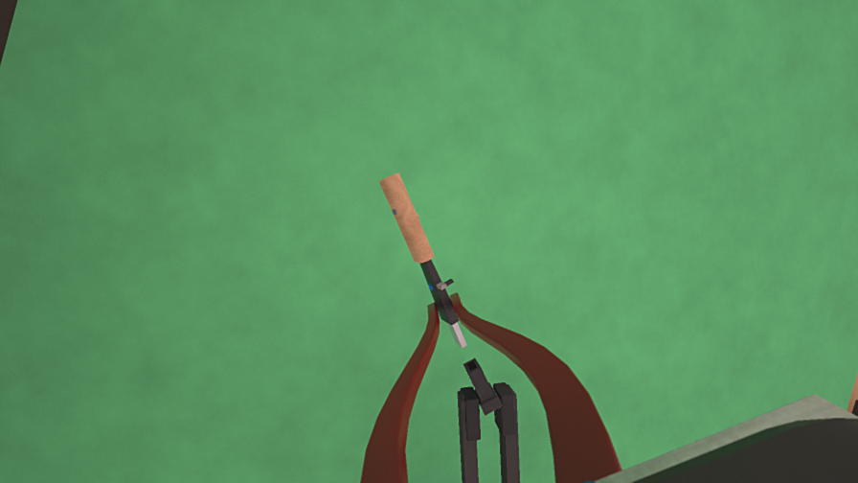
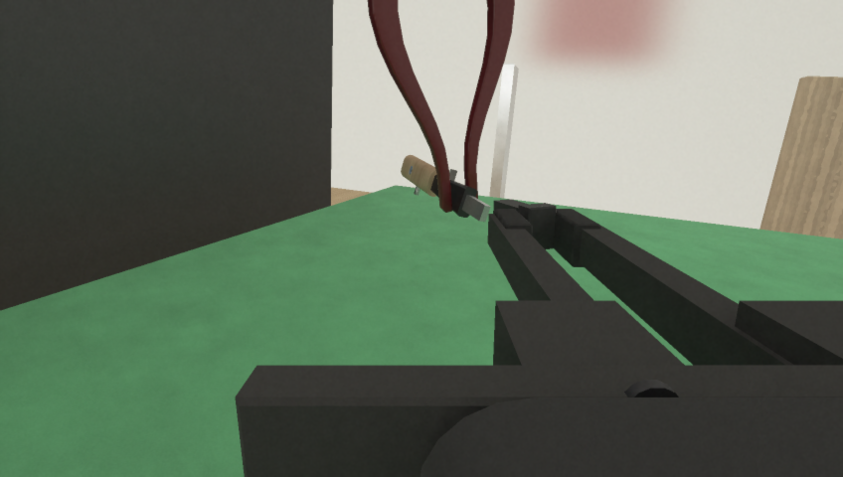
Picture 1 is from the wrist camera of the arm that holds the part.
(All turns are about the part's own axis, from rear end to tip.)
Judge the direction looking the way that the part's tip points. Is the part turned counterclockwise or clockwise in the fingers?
Counterclockwise
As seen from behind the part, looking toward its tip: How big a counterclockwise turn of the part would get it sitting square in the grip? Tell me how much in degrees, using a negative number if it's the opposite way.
-23.7
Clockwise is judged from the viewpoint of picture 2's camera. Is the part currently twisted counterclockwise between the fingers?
No
